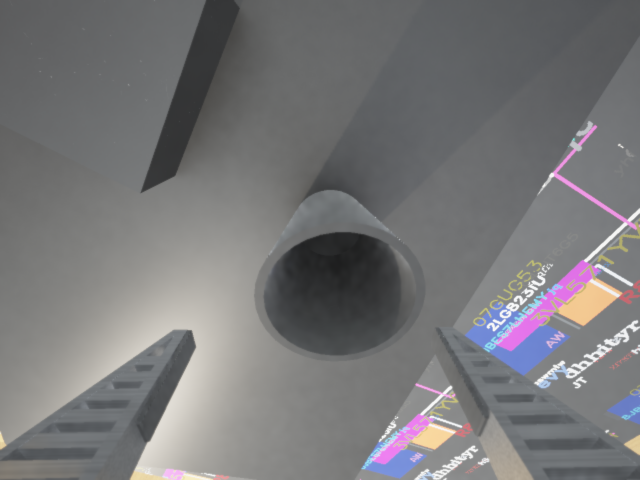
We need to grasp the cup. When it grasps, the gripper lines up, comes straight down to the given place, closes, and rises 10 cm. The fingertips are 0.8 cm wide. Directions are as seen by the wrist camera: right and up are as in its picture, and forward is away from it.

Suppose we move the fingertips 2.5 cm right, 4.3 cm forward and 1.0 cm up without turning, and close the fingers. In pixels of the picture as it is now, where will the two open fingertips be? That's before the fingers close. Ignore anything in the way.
(282, 288) and (445, 287)

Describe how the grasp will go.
A finger hits the cup on the way in.

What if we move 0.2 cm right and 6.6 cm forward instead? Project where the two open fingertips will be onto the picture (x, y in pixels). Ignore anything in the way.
(249, 298) and (391, 297)

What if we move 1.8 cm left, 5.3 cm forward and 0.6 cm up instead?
(206, 293) and (360, 291)

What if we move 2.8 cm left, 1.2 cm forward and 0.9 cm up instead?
(137, 304) and (350, 303)

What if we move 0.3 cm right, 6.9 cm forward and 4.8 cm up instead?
(251, 217) and (390, 216)

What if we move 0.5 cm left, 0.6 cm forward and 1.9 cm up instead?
(188, 280) and (411, 279)

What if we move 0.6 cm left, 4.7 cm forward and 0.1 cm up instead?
(224, 304) and (383, 303)

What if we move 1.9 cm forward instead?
(215, 321) and (413, 319)
